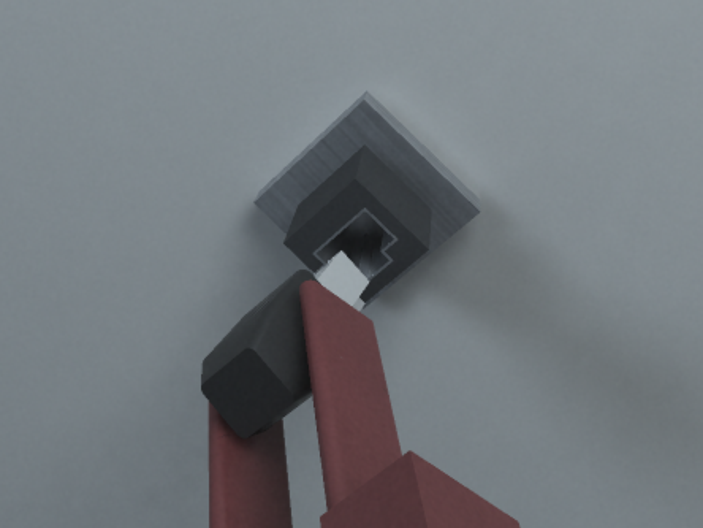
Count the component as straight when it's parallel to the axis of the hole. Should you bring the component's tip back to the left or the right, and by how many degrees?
The left, 11°

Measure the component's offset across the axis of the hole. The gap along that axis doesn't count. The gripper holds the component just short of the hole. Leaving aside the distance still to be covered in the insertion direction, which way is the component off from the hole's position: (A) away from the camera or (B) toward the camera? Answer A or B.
A

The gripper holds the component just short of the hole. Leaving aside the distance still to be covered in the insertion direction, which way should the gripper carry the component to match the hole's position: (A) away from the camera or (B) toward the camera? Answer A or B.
B

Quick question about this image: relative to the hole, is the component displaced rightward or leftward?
It's displaced leftward.

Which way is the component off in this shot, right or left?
It's off to the left.
